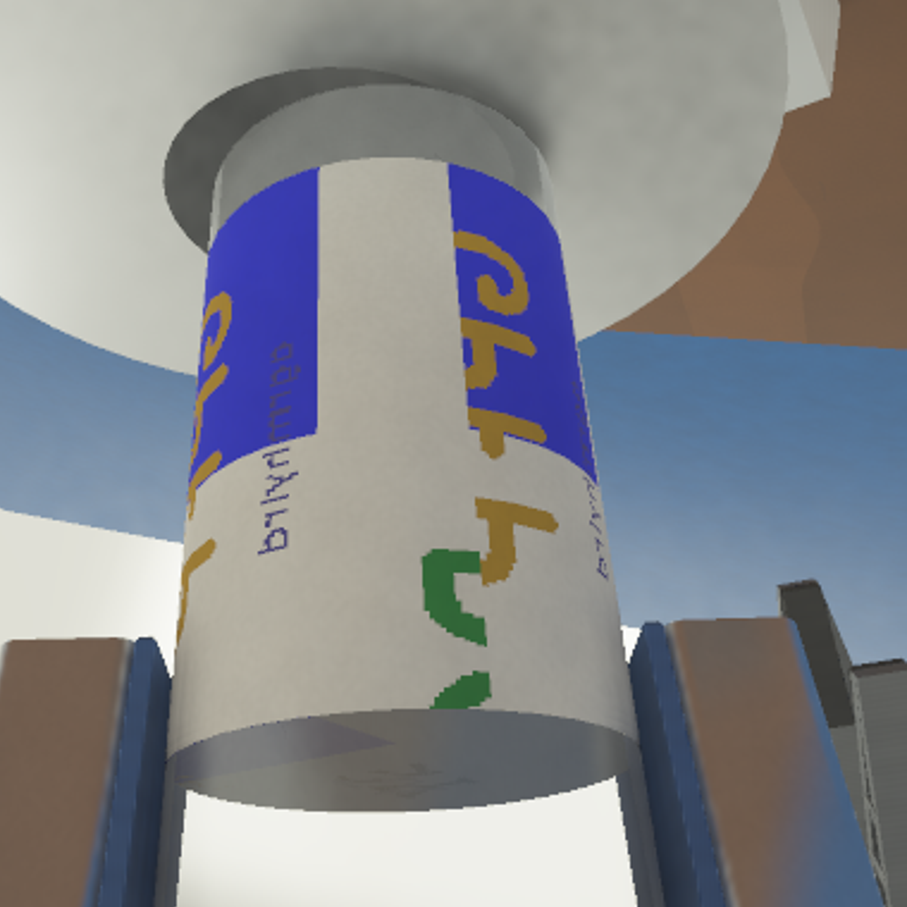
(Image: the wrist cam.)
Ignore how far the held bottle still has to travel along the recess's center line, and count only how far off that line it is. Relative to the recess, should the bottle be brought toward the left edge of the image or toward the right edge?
It should be brought toward the left edge.
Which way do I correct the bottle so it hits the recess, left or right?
left
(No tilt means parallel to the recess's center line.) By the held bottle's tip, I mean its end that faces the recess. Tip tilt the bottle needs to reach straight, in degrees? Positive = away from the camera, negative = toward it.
-2.4°
